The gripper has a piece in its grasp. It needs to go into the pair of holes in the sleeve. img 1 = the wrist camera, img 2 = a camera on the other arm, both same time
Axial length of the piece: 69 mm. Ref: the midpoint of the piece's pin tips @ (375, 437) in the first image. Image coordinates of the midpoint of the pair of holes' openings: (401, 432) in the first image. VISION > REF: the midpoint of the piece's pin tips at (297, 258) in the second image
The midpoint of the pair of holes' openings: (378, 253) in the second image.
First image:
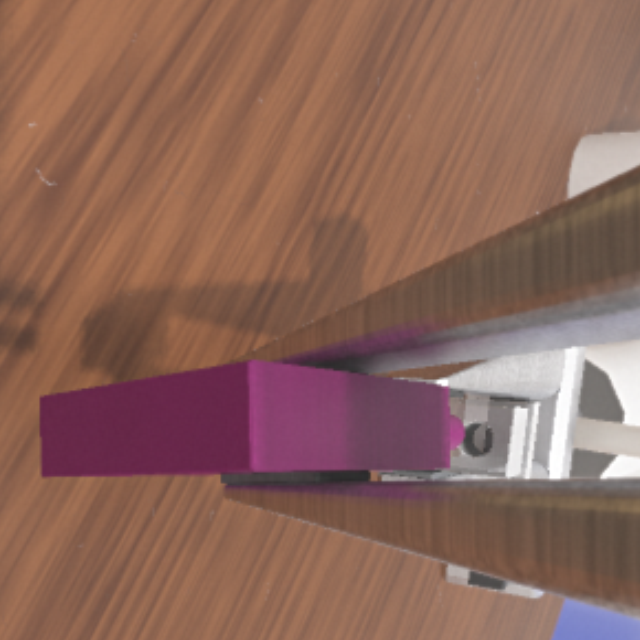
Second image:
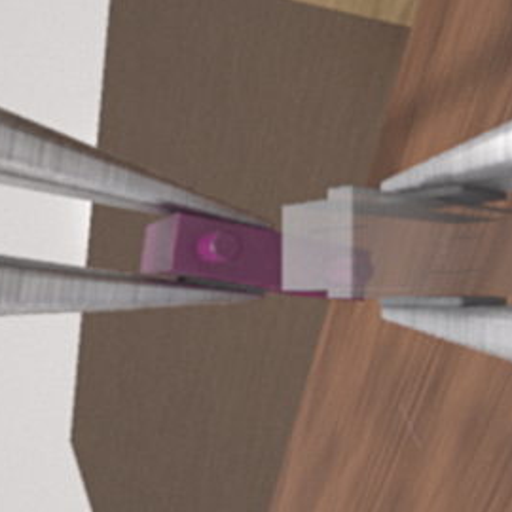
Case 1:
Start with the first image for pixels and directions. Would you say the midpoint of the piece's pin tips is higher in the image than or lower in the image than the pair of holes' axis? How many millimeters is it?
0.8 mm lower
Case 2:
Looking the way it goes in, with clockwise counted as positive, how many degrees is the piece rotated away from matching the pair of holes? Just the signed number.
-8
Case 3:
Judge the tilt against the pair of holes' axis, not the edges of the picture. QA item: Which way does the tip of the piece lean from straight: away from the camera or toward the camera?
The tip leans 16° toward the camera.
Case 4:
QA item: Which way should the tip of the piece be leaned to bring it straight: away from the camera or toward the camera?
The tip should be leaned 16° away from the camera.
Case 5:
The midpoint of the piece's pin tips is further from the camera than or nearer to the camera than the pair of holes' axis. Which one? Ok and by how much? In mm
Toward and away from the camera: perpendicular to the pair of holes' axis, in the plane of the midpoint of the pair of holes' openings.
2.9 mm nearer
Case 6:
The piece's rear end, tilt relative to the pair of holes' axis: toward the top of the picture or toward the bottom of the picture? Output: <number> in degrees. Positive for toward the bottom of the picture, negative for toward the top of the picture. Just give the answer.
-3
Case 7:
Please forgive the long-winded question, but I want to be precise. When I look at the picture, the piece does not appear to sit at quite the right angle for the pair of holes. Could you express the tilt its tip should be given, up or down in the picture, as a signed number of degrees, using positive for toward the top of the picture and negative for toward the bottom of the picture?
+3°
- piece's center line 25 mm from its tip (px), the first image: (302, 434)
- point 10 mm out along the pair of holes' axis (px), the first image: (388, 433)
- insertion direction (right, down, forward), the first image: [0.50, -0.09, 0.86]
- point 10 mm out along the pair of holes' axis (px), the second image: (350, 254)
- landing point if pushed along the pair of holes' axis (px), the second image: (368, 254)
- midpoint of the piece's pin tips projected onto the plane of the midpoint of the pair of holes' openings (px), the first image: (412, 435)
